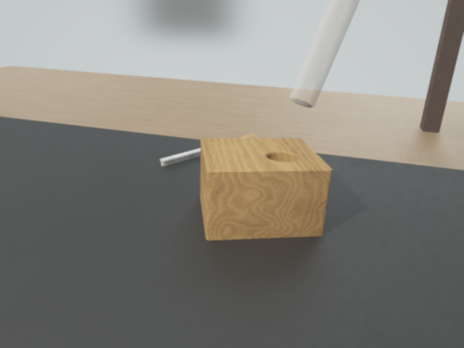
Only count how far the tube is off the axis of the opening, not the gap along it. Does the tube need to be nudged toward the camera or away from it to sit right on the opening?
Toward it
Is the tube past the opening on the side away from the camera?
Yes
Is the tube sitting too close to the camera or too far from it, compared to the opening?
Too far
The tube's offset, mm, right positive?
12 mm
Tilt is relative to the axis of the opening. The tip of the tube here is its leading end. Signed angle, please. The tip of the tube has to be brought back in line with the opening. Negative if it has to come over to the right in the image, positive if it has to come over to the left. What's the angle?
-16°
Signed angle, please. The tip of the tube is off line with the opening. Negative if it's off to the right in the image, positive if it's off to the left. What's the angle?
16°
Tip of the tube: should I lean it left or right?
Right.
